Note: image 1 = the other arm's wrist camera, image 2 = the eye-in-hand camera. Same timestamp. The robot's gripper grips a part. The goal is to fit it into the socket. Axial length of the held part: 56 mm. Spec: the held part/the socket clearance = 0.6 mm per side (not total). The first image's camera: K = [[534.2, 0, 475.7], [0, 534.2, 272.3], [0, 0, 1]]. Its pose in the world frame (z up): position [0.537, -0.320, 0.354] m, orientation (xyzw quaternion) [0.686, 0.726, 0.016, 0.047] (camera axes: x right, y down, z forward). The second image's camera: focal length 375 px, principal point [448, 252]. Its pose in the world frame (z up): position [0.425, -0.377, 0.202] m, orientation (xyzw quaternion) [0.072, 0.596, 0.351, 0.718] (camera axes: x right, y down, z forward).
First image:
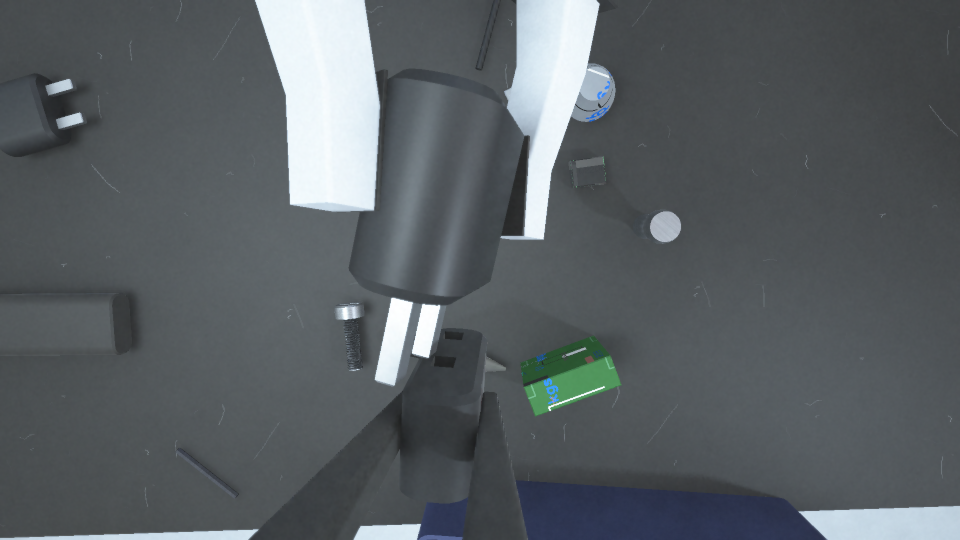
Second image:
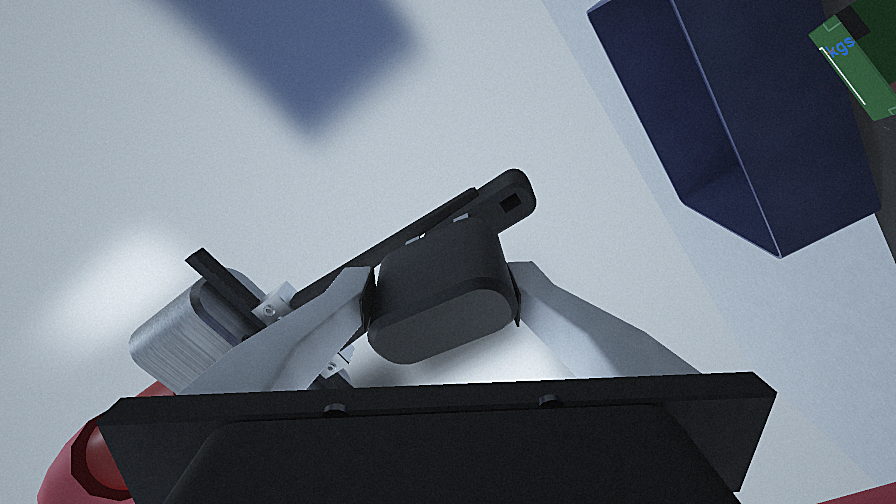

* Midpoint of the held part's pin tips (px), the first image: [408, 366]
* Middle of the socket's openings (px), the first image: [448, 347]
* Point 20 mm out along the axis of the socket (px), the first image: [453, 267]
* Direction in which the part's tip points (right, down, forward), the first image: [-0.22, 0.97, 0.12]
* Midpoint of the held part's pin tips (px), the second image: [438, 230]
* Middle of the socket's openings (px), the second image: [486, 217]
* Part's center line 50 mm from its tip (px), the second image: [441, 315]
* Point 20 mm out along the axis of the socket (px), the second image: [487, 239]
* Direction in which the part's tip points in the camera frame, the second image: [-0.04, -0.55, 0.83]
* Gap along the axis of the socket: 1.2 mm
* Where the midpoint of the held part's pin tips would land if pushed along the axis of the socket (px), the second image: [438, 229]
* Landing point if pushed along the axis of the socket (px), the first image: [408, 371]
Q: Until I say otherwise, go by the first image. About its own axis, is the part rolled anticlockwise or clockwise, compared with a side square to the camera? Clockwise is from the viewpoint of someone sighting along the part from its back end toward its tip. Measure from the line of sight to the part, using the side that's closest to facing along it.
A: Clockwise
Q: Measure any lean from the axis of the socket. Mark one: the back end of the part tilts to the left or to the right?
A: right
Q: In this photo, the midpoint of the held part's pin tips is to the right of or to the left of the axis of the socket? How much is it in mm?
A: Left, 8.9 mm
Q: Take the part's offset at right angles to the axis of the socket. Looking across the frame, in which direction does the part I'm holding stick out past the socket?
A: To the left.
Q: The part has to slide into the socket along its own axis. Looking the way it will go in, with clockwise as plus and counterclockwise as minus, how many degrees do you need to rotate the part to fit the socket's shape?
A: -9°
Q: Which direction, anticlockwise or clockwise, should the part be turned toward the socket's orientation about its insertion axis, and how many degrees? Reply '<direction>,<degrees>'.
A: anticlockwise,9
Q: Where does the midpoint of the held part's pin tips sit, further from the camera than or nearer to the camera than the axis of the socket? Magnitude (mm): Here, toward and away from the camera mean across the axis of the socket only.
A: Nearer, 18.4 mm
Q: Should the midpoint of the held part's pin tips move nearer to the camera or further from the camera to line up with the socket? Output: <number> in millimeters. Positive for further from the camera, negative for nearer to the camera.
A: 18.4
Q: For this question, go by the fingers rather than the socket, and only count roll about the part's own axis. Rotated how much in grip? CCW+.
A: +27°
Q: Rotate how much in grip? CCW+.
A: -27°
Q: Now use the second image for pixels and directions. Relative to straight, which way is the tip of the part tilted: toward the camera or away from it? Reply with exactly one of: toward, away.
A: toward
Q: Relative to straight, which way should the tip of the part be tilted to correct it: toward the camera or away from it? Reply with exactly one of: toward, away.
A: away
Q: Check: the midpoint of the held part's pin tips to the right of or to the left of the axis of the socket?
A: Left
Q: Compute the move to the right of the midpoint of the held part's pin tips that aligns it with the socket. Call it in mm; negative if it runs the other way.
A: 18.8
